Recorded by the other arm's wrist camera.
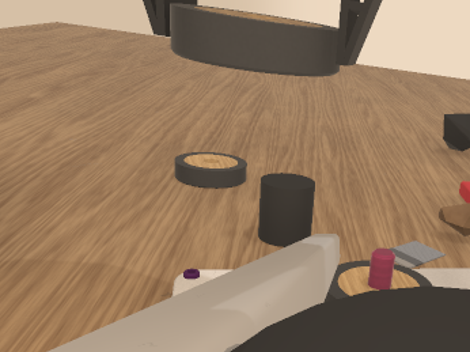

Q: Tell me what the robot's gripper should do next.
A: Move the held roller 39.5 mm to the right and 28.9 mm away from the viewer. Then slide it straight on.
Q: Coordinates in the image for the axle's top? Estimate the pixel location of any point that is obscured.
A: (383, 251)
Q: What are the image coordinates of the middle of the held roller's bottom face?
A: (258, 62)
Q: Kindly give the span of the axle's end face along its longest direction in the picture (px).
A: 18
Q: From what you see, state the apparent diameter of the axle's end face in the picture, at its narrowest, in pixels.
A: 7
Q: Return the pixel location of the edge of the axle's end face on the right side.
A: (392, 252)
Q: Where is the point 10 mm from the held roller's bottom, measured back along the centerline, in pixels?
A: (260, 18)
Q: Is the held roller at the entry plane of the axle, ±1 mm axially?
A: No
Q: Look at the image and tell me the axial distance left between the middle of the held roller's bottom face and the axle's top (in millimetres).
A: 59.1
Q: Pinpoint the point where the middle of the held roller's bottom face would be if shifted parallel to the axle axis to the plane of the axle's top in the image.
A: (249, 281)
